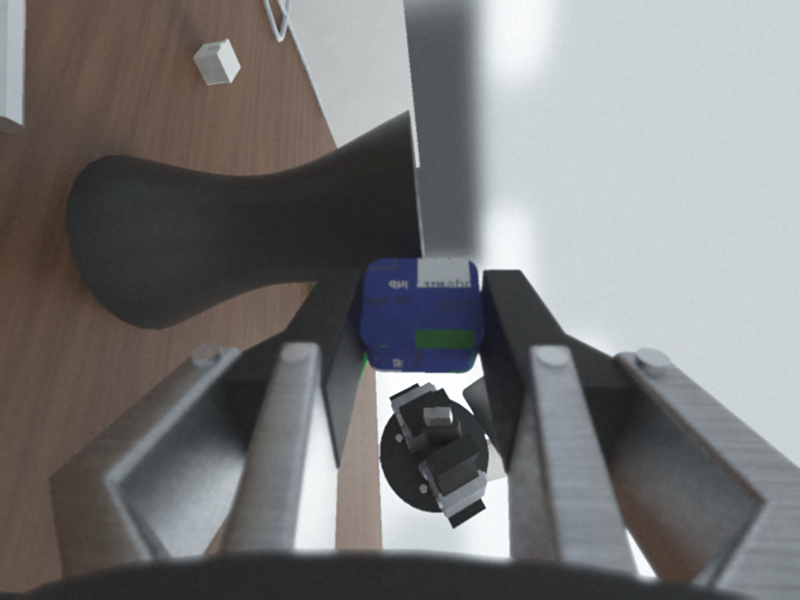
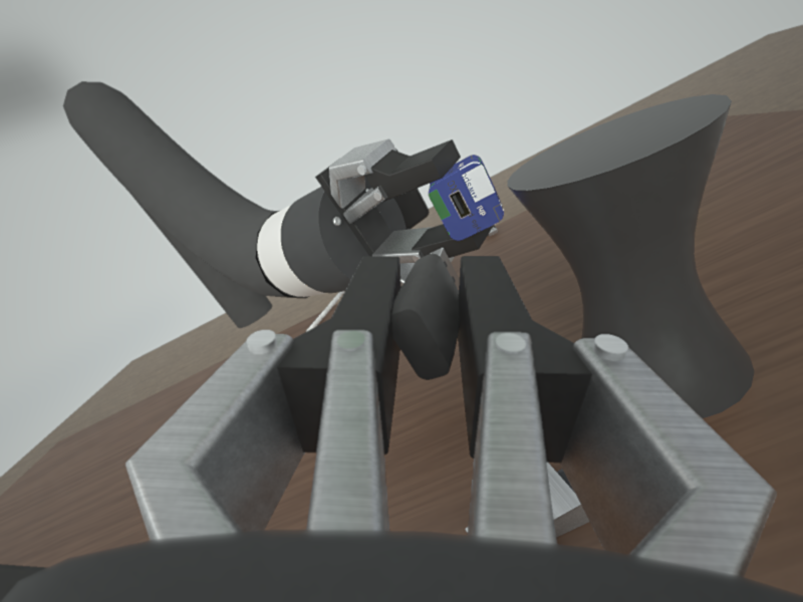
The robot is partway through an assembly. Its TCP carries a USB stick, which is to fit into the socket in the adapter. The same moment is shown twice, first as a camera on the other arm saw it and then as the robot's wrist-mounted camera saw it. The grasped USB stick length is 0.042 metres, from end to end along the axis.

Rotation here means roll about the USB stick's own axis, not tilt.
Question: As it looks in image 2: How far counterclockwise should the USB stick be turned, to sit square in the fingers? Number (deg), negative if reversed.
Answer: -28
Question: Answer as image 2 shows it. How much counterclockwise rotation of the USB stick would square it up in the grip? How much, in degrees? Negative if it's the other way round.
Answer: -28
